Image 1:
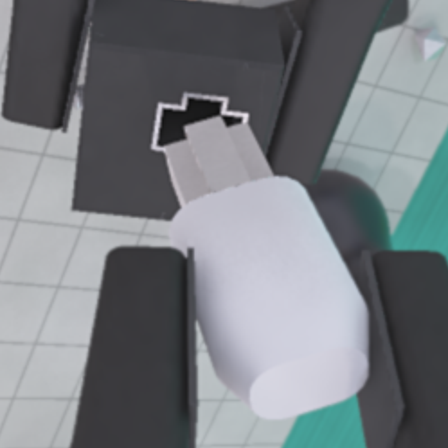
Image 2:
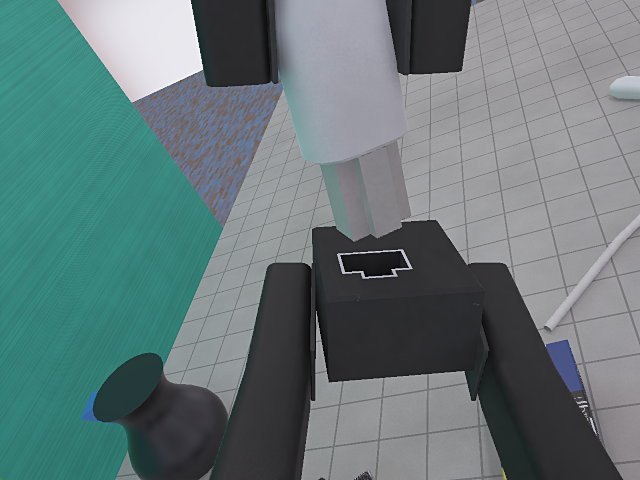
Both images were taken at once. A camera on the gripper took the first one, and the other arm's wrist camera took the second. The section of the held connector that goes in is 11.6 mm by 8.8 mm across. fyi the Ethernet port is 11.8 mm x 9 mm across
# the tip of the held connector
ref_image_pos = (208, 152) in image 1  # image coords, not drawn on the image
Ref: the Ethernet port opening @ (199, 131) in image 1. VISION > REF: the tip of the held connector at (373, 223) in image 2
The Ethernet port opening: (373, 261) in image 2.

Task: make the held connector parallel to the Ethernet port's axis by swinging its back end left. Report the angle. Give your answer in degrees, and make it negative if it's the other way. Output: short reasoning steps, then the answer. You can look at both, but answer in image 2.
Leading end at (373, 223)
30 mm back along its center line: (334, 52)
If it were straight, that would be at (377, 46)
The difference has a component of 42.2 px left
At about 6.52 px/mm, that's 42.2 / 6.52 = 6.5 mm
Its back end leans asin(6.5 / 30) = 13° that way, so its leading end points right
So: -13
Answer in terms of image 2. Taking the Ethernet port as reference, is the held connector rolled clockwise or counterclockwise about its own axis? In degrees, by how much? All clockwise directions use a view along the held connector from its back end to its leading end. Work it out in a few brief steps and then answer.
Across its leading end, its midline runs from (345, 236) to (401, 211)
Matched to the Ethernet port, that would run from (342, 232) to (405, 215)
So it's rolled about 19° counterclockwise
So: 19 degrees counterclockwise
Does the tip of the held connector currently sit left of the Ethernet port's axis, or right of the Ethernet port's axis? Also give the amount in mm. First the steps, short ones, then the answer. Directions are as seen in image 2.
Leading end at (373, 223), Ethernet port at (373, 261)
Gap along the axis ≈ 9.1 mm
Pushed straight in, it lands at (373, 268)
Its miss has a component of 0.6 px left
Scale that way ≈ 5.42 px/mm
Offset = 0.6 / 5.42 = 0.1 mm
So: 0.1 mm left
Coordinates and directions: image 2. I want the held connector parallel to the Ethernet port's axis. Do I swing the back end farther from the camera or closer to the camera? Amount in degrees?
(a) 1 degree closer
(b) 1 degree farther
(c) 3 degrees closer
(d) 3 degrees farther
d
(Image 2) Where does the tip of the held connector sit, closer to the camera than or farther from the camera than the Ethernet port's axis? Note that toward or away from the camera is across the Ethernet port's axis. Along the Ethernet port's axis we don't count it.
Closer
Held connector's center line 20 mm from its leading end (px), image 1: (249, 246)
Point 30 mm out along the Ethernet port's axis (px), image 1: (205, 267)
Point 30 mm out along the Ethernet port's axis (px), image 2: (377, 101)
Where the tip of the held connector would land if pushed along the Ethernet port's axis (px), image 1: (206, 116)
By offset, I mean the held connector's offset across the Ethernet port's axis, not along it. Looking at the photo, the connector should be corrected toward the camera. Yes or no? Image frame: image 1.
No
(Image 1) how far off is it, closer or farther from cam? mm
closer, 2.5 mm
